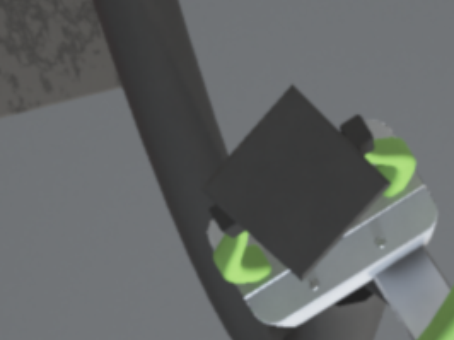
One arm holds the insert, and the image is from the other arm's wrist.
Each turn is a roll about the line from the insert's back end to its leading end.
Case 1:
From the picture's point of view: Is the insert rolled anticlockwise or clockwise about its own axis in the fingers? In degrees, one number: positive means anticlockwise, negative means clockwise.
+15.2
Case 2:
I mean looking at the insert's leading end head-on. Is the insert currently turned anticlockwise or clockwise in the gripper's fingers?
Anticlockwise
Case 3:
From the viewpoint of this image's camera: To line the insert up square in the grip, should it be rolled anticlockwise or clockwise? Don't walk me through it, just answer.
Clockwise
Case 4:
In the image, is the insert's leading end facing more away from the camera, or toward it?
Toward
